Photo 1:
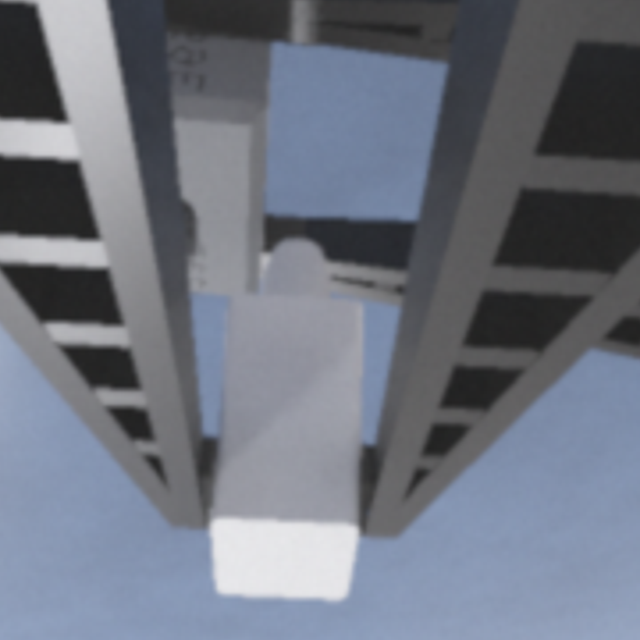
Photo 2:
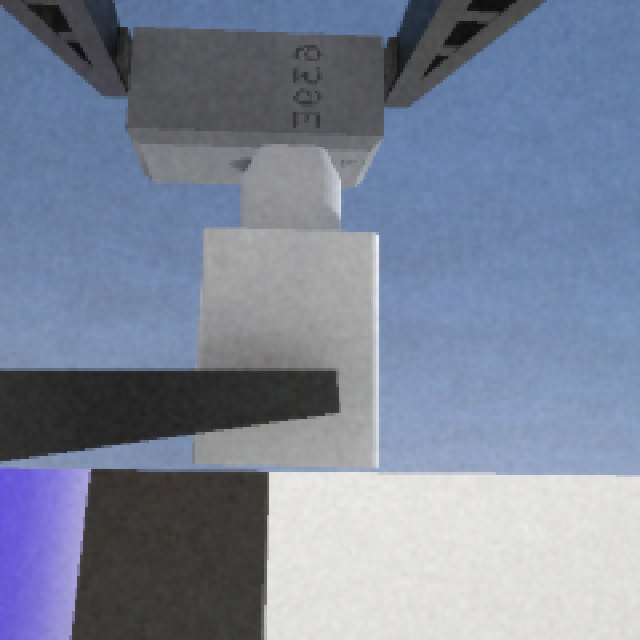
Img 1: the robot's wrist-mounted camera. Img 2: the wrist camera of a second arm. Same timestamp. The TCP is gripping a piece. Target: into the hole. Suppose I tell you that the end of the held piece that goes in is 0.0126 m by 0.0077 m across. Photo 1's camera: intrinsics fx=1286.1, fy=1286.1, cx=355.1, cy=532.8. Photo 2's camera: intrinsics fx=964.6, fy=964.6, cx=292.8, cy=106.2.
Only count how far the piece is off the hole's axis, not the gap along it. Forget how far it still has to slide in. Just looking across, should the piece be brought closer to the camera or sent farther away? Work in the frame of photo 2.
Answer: farther away
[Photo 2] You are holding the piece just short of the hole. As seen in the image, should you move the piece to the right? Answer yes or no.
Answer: No
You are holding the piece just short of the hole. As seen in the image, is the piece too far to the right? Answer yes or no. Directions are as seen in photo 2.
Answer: Yes
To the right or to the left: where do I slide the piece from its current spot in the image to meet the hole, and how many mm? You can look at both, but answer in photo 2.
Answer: To the left, 2.0 mm
